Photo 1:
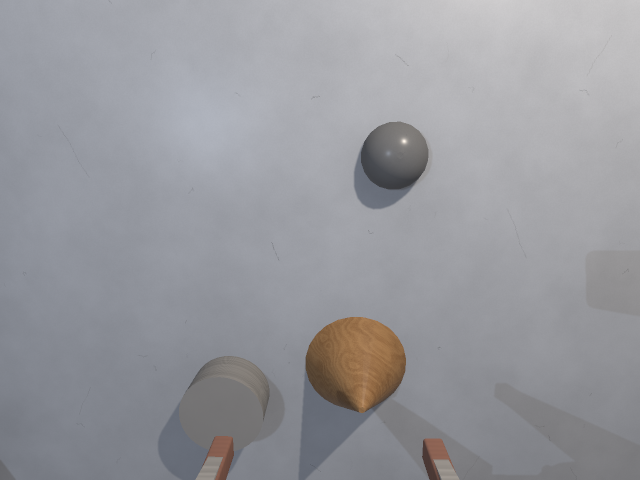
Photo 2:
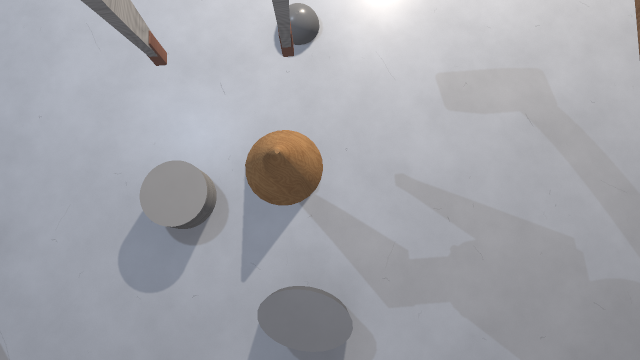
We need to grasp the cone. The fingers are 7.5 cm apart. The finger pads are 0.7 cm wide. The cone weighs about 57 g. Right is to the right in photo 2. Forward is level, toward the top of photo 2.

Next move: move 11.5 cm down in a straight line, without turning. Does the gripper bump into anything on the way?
No.
